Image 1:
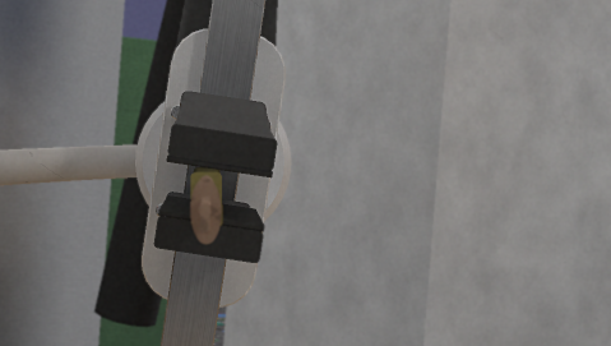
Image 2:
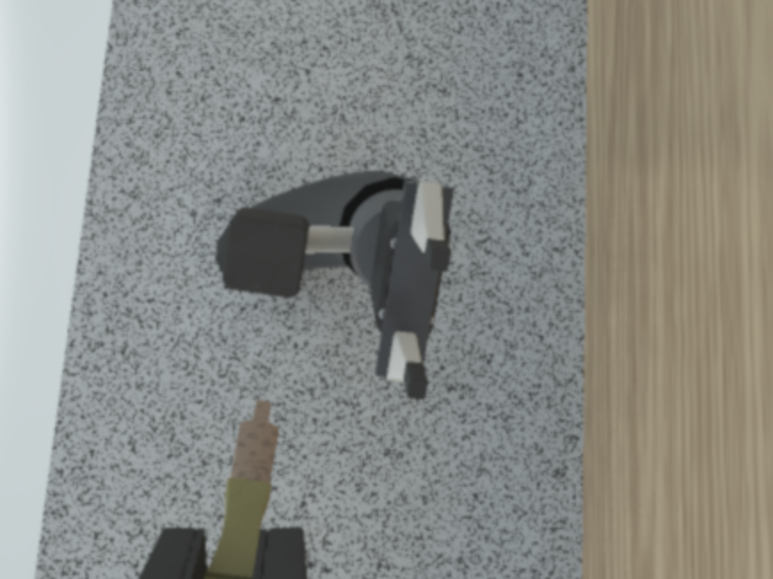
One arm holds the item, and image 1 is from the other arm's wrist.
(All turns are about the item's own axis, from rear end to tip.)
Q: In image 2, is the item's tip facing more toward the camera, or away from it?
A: Away
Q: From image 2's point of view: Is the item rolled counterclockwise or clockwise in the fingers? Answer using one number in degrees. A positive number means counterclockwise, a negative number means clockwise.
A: -10
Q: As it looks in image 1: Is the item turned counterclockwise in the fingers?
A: Yes
